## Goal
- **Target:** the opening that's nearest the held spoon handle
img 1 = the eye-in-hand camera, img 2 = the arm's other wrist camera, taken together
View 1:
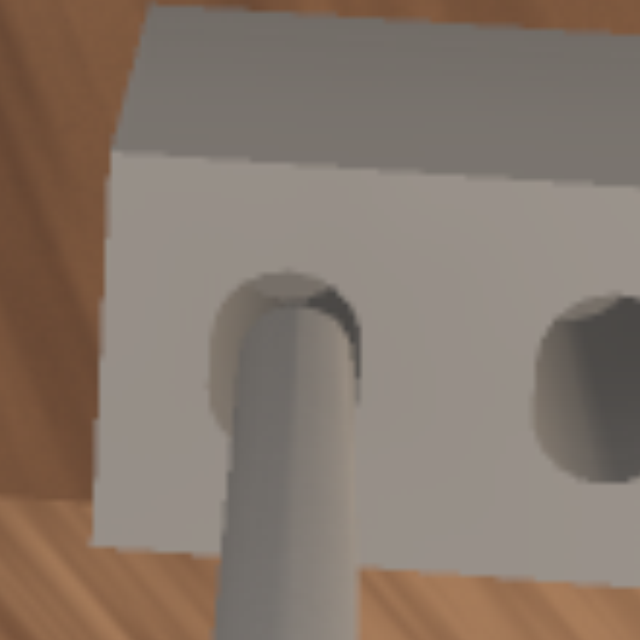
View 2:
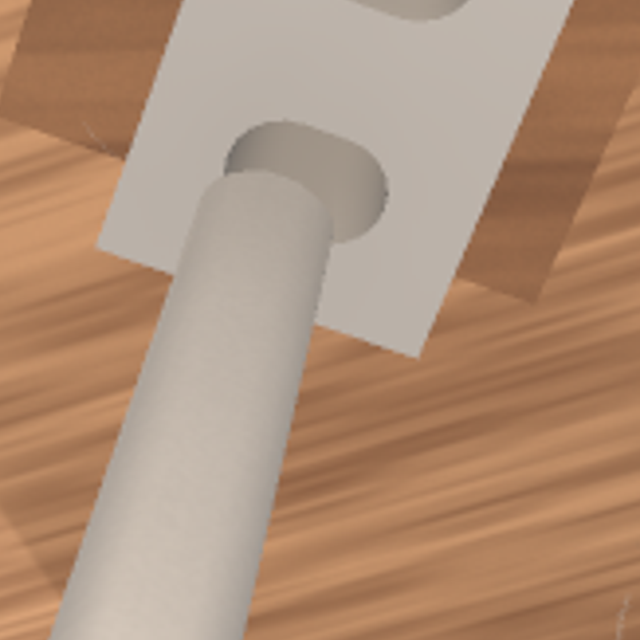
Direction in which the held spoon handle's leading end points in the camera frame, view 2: [0.03, -0.40, 0.92]
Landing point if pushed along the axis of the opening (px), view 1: (296, 334)
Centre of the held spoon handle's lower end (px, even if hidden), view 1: (295, 364)
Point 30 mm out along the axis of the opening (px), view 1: (276, 538)
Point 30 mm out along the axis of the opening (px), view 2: (257, 368)
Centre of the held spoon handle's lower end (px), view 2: (272, 198)
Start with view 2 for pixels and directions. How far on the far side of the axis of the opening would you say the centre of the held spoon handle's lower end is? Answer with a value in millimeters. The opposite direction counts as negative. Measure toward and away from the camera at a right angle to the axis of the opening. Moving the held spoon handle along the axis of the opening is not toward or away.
-1.0
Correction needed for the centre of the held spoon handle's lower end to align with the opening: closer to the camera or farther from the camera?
Farther
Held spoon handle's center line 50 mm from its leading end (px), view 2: (169, 563)
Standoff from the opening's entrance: 5.9 mm
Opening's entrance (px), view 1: (284, 366)
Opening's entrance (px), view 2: (306, 183)
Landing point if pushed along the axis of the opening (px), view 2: (281, 166)
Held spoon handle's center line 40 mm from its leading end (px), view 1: (285, 614)
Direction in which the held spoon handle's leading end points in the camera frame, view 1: [0.08, -0.24, 0.97]
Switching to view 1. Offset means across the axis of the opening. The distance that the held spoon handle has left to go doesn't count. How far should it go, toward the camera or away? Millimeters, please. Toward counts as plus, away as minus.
-2.6 mm
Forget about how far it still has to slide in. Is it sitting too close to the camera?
Yes
